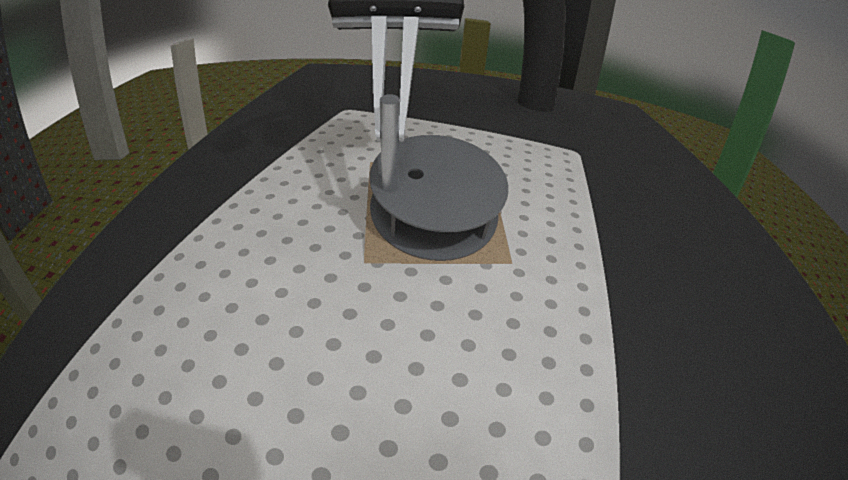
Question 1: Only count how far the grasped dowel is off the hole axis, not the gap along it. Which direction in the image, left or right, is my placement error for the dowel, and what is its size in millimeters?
Left, 20.1 mm

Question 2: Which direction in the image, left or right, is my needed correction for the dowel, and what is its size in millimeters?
Right, 20.1 mm

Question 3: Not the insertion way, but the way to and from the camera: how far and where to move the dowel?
17.8 mm farther from the camera

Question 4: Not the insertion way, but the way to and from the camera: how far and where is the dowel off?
17.8 mm too close to the camera

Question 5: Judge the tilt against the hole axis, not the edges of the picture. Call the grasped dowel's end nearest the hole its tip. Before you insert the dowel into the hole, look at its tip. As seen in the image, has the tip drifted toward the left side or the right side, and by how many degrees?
The right side, 2 degrees

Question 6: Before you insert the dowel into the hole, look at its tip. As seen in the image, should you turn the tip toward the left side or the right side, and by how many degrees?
The left side, 2 degrees

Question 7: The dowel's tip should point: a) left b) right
a
